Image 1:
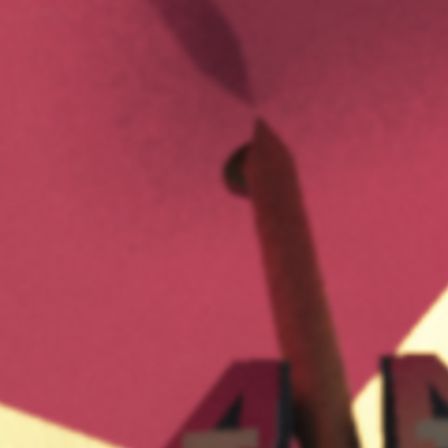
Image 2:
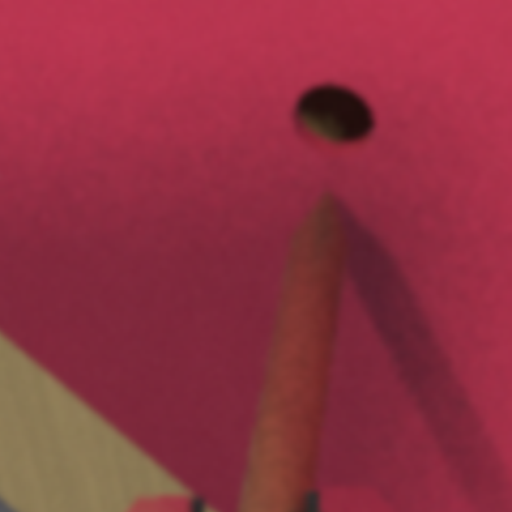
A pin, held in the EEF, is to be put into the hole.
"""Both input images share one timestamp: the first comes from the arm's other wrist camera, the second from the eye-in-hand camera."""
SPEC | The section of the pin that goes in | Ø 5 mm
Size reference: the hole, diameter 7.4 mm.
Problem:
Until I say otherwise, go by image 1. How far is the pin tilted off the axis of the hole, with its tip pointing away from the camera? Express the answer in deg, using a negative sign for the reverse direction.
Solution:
2

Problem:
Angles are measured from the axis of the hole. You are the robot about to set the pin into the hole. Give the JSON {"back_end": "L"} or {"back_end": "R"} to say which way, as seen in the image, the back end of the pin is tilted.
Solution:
{"back_end": "L"}

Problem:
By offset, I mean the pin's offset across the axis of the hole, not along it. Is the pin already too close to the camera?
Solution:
Yes

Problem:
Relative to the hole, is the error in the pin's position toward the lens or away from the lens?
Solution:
Toward the lens

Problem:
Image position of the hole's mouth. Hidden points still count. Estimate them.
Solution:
(257, 169)

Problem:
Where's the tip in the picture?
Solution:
(259, 119)

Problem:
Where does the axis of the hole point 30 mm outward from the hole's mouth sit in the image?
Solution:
(337, 384)

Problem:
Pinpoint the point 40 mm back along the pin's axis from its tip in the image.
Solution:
(326, 430)

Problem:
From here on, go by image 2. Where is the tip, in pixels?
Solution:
(328, 194)

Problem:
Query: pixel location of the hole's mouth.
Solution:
(333, 120)

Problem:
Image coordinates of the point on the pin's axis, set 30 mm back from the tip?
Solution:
(286, 443)

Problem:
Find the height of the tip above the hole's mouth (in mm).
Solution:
1 mm

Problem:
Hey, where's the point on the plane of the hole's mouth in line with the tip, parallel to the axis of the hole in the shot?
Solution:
(330, 186)

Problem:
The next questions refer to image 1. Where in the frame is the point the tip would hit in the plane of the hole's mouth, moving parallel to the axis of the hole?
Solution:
(257, 113)

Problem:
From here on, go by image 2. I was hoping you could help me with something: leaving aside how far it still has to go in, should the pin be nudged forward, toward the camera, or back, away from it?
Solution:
forward
